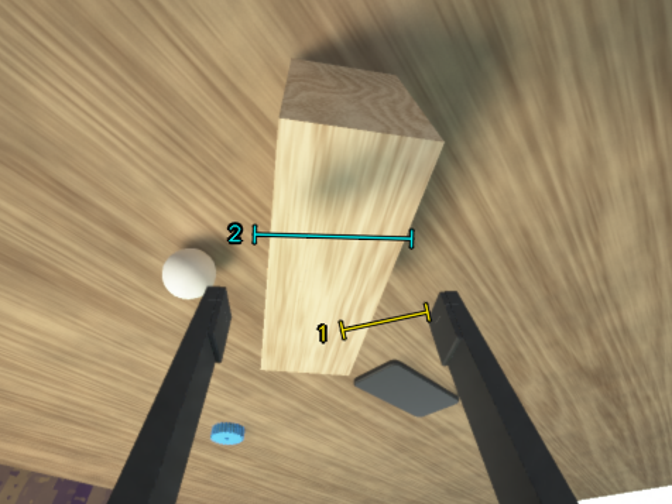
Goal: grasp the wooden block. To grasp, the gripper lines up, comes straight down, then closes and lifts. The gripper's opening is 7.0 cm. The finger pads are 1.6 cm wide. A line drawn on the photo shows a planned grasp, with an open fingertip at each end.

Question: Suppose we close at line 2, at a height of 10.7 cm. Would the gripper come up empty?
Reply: Yes
